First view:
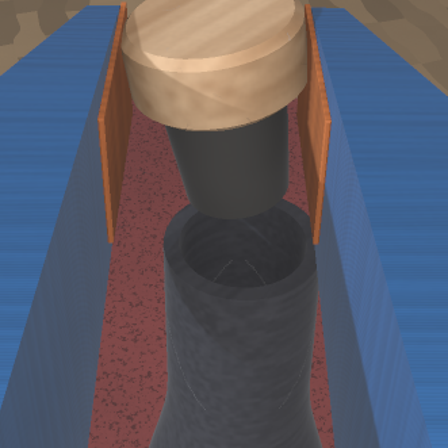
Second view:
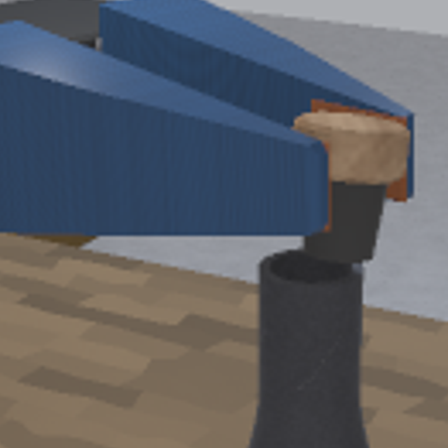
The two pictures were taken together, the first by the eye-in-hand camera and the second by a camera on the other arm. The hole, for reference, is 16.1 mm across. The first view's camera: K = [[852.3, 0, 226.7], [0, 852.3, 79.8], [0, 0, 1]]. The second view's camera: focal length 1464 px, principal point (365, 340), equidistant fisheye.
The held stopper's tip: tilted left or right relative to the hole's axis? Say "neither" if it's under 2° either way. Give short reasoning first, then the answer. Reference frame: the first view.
Tip at (237, 184)
20 mm back along its center line: (215, 51)
If it were straight, that would be at (241, 49)
The difference has a component of 25.2 px left
At about 8.56 px/mm, that's 25.2 / 8.56 = 2.9 mm
Its top leans asin(2.9 / 20) = 8° that way, so its tip points right
Answer: Right

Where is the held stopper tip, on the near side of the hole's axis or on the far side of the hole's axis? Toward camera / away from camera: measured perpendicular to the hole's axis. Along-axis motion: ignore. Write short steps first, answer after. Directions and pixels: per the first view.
The first view: tip at (237, 184), hole at (243, 241)
The second view: tip at (337, 253), hole at (310, 267)
Let g be the gap along the axis, d the offset away from the first view's camera, and s the offset to the right in the first view
s ≈ -0.9 mm
In the first view it looks 7.2 mm out along the axis: 0.74 g + 0.67 d = 7.2
In the second view it looks 2.6 mm out along the axis: 0.93 g - 0.26 d - 0.26 s = 2.6
Solving: g = 4.2 mm, d = 6.1 mm
Answer: Far side

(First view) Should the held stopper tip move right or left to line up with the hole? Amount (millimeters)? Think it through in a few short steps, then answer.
Tip at (237, 184), hole at (243, 241)
Gap along the axis ≈ 4.2 mm
Pushed straight in, it lands at (236, 209)
Its miss has a component of 7.1 px left
Scale that way ≈ 7.77 px/mm
Offset = 7.1 / 7.77 = 0.9 mm
Answer: 0.9 mm right

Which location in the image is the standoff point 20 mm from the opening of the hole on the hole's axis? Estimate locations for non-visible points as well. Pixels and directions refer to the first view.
(247, 108)

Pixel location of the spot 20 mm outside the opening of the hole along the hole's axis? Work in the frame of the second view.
(312, 166)

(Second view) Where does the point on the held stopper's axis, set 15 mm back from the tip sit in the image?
(346, 174)

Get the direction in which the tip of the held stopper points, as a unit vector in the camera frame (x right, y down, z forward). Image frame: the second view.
[-0.11, 0.95, 0.30]

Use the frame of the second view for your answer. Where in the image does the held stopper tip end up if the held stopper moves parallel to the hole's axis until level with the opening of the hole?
(337, 274)

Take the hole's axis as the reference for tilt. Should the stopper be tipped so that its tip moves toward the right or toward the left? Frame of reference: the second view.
Its tip should move toward the right.

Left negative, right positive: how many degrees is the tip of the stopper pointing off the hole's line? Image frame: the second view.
-5°
